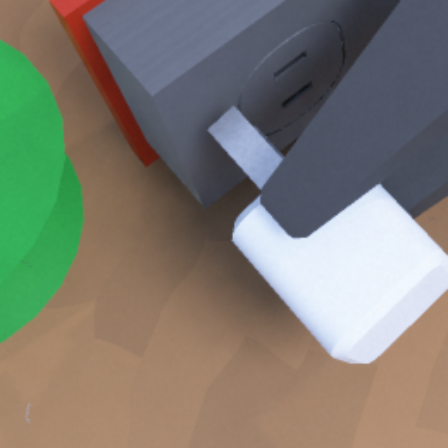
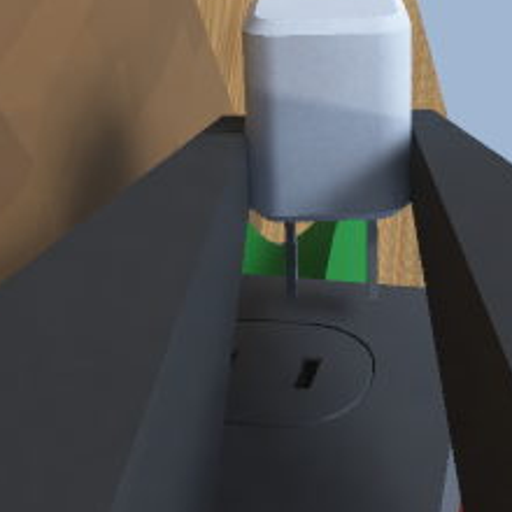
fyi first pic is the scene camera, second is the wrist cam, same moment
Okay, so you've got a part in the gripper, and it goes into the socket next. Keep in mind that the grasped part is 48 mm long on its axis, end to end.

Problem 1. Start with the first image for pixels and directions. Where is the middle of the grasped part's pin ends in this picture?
[232, 127]

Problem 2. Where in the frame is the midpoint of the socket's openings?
[293, 80]

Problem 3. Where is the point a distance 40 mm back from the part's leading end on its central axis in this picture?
[372, 282]

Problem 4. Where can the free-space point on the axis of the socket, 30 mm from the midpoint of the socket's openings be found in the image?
[394, 186]

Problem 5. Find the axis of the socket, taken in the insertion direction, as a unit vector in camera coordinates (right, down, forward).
[-0.68, -0.65, 0.35]

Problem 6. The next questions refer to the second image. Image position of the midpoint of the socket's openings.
[263, 368]

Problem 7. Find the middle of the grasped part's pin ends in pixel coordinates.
[332, 295]

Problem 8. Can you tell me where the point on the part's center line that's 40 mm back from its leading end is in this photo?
[327, 52]

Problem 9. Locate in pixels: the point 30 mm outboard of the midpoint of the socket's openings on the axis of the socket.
[255, 174]

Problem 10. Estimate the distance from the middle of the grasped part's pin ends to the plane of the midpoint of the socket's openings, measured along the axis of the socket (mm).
3 mm

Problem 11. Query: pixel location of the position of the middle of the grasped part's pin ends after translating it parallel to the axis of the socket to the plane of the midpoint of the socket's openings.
[333, 312]

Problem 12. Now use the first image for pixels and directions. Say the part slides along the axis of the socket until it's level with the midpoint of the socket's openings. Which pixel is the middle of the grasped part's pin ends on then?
[221, 115]

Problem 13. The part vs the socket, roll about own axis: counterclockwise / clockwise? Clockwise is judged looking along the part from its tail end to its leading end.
counterclockwise

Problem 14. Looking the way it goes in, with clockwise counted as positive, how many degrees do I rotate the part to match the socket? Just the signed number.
+13

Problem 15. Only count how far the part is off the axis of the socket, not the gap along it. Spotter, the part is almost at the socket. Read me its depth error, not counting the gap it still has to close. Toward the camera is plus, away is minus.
+10 mm

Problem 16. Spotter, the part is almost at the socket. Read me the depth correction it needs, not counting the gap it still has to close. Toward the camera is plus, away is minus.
-10 mm

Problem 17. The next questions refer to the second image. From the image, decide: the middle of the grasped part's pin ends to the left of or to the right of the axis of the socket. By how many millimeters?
right, 11 mm

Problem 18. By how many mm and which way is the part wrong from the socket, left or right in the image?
11 mm right
